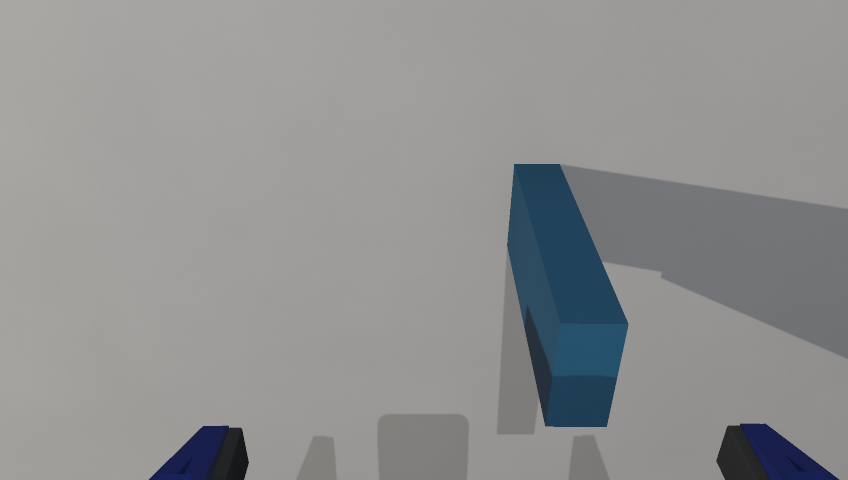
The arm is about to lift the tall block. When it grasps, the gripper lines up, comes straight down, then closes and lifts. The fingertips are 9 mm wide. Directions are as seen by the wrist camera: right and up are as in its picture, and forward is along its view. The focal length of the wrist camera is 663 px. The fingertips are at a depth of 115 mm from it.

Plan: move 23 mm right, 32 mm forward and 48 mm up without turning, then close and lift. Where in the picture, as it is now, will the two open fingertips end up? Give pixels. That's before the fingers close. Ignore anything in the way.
(387, 180) and (757, 178)

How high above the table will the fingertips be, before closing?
39 mm

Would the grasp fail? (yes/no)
yes

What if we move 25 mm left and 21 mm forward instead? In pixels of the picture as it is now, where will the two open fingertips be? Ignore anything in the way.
(154, 412) and (554, 410)

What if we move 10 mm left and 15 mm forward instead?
(217, 418) and (637, 416)

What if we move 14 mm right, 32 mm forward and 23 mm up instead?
(348, 296) and (718, 295)

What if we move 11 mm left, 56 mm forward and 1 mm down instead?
(262, 381) and (581, 379)

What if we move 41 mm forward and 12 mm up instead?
(293, 339) and (641, 338)

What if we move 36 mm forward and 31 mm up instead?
(288, 257) and (650, 256)

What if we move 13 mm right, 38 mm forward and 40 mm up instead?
(348, 221) and (704, 220)
